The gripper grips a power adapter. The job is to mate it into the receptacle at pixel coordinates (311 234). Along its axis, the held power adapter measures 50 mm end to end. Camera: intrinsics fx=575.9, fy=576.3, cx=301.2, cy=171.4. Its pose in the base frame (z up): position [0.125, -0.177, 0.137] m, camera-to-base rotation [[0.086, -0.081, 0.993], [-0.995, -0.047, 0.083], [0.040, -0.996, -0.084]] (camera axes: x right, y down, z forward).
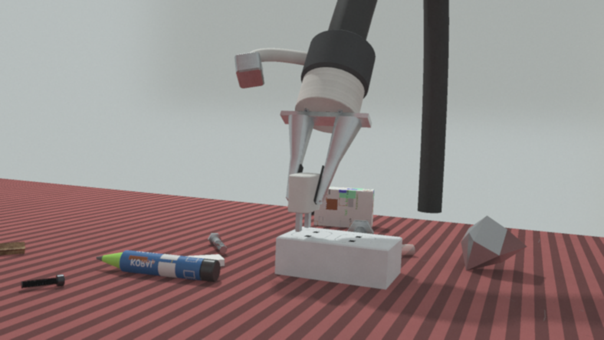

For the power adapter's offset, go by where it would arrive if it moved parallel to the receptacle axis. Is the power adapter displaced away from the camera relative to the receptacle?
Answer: No
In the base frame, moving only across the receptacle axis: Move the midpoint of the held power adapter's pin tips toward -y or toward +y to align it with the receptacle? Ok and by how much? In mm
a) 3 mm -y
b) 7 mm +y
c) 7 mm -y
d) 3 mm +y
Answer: c
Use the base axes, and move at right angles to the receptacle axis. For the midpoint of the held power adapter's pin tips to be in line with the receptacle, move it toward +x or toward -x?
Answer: +x
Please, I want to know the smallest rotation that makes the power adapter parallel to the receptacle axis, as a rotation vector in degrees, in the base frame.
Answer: [0, 0, 0]
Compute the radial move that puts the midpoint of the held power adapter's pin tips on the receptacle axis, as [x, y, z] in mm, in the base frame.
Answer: [19.0, -7.1, 0.0]
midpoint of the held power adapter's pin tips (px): [303, 229]
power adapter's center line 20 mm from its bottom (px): [304, 207]
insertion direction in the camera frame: [-0.04, 1.00, 0.08]
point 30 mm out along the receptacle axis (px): [313, 202]
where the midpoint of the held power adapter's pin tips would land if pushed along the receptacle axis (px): [302, 237]
